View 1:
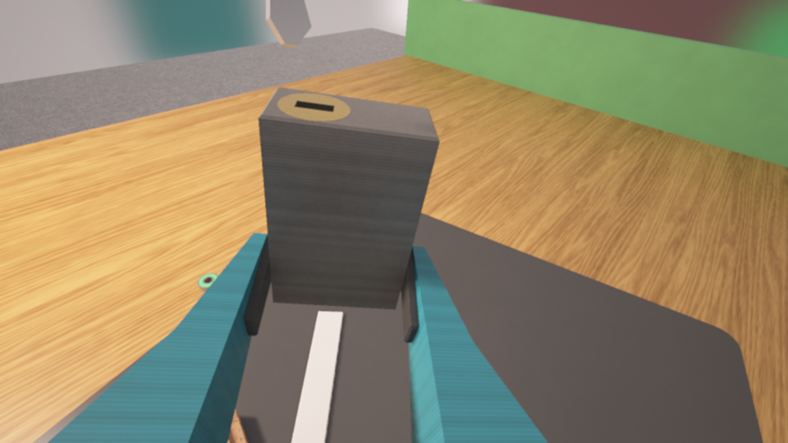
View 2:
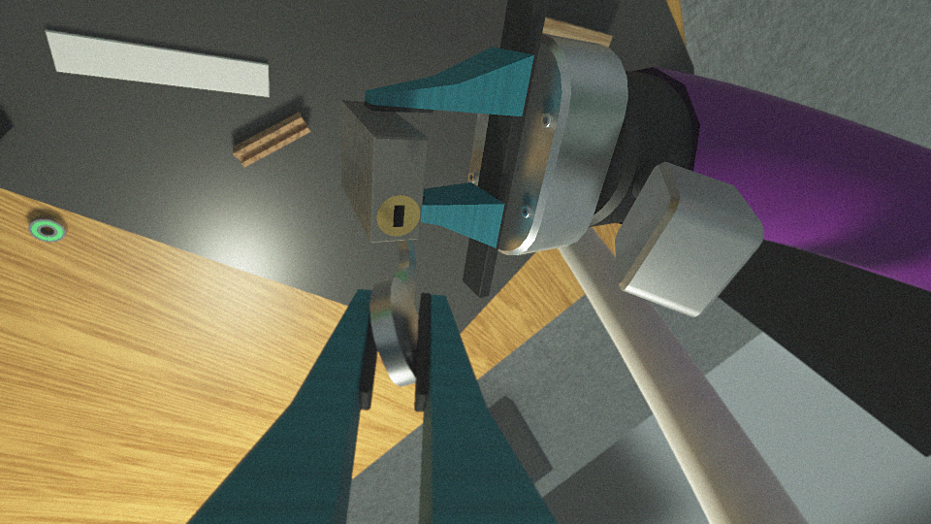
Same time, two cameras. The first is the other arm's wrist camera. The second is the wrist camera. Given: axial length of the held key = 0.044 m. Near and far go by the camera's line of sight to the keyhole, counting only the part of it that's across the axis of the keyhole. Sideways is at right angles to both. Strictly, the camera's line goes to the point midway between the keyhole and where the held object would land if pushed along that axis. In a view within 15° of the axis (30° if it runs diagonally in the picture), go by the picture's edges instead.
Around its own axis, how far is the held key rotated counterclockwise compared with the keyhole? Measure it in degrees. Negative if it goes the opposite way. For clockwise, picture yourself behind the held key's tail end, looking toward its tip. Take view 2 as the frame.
24

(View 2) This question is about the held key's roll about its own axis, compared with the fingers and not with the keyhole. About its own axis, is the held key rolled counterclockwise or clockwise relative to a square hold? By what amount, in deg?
counterclockwise, 24 degrees

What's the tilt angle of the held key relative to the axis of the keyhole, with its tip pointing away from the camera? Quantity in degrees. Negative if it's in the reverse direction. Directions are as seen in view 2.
11

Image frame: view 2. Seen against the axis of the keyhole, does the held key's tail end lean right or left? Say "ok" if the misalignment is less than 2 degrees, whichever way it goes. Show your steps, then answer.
Tip at [407, 245]
30 mm back along its center line: [401, 315]
If it were straight, that would be at [451, 312]
The difference has a component of 42.3 px left
At about 4.96 px/mm, that's 42.3 / 4.96 = 8.5 mm
Its tail end leans asin(8.5 / 30) = 16° that way, so its tip points right
=> left

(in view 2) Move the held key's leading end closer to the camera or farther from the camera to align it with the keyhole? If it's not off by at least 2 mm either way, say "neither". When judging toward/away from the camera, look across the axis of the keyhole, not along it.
closer

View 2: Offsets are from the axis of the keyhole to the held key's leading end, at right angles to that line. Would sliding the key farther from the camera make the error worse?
Yes

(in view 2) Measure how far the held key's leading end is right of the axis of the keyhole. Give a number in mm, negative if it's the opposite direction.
-2.4

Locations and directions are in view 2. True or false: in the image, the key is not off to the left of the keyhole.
False

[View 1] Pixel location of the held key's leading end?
[288, 45]

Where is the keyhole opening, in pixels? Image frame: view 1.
[314, 106]

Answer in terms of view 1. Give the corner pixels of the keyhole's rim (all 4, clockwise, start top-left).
[297, 100], [334, 106], [333, 112], [294, 107]

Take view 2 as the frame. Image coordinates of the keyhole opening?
[398, 216]

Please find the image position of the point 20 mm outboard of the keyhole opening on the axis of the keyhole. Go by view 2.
[422, 250]

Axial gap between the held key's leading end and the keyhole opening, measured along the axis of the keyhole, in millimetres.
9.1 mm

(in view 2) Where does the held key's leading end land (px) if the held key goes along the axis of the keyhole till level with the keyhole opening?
[397, 229]

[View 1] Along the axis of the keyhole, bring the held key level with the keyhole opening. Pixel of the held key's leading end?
[289, 102]
